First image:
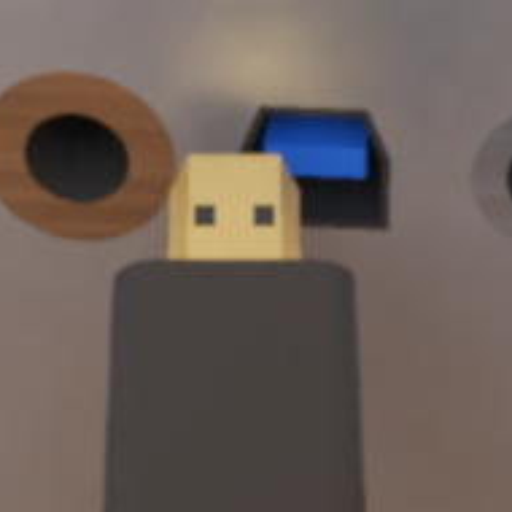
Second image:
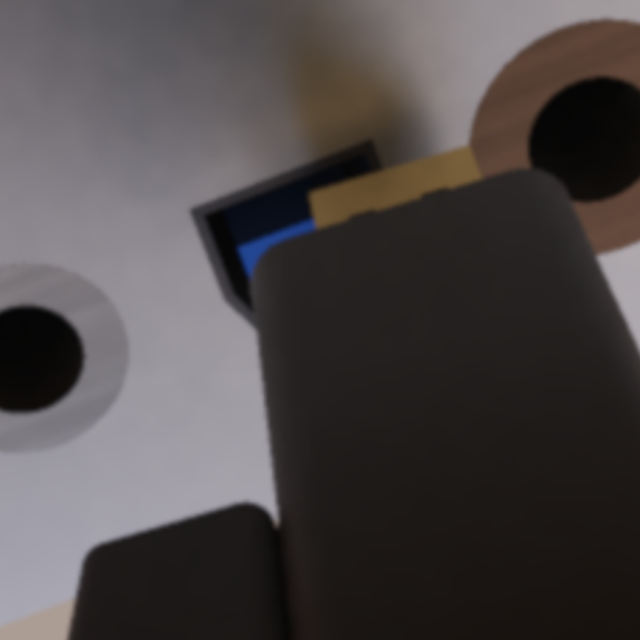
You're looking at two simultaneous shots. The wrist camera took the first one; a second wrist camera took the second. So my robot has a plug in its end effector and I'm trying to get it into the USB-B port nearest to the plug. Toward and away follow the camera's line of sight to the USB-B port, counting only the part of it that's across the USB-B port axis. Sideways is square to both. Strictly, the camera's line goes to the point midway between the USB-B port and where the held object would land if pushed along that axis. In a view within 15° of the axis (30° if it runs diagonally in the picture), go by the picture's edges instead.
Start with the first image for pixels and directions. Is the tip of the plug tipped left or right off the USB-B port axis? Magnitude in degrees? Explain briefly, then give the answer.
Tip at [234, 196]
20 mm back along its center line: [234, 432]
If it were straight, that would be at [196, 404]
The difference has a component of 41.5 px right
At about 17.31 px/mm, that's 41.5 / 17.31 = 2.4 mm
Its tail end leans asin(2.4 / 20) = 7° that way, so its tip points left
Final answer: Left, 7 degrees

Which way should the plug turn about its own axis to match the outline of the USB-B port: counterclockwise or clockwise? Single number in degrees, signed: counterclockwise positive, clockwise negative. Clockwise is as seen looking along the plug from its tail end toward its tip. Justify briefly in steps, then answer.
Across its tip, its midline runs from [170, 196] to [298, 196]
Matched to the USB-B port, that would run from [170, 198] to [298, 195]
So it's rolled about 2° clockwise
Final answer: 2

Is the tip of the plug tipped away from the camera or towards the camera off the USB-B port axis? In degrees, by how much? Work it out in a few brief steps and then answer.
Tip at [234, 196]
20 mm back along its center line: [234, 432]
If it were straight, that would be at [196, 404]
The difference has a component of 24.1 px away from the camera
At about 13.14 px/mm, that's 24.1 / 13.14 = 1.8 mm
Its tail end leans asin(1.8 / 20) = 5° that way, so its tip points towards the camera
Final answer: Towards, 5 degrees

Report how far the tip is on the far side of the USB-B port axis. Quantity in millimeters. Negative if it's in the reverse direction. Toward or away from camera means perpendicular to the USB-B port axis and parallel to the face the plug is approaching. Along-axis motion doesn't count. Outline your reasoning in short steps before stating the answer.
The first image: tip at [234, 196], USB-B port at [314, 168]
The second image: tip at [409, 234], USB-B port at [308, 249]
Let g be the gap along the axis, d the offset away from the first image's camera, and s the offset to the right in the first image
s ≈ -4.7 mm
In the first image it looks 2.4 mm out along the axis: 0.58 g + 0.81 d + 0.02 s = 2.4
In the second image it looks 1.4 mm out along the axis: 0.46 g - 0.86 d - 0.2 s = 1.4
Solving: g = 2.9 mm, d = 1.0 mm
Final answer: 1.0

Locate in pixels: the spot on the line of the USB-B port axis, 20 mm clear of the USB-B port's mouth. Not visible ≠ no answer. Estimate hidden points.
[284, 372]

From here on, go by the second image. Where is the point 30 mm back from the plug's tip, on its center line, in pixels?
[489, 518]

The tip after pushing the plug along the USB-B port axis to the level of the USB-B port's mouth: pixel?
[395, 210]

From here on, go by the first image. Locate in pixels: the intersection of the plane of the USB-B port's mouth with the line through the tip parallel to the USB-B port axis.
[239, 169]

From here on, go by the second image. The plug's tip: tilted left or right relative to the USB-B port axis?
Right

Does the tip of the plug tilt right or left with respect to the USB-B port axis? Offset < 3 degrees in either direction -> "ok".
Right
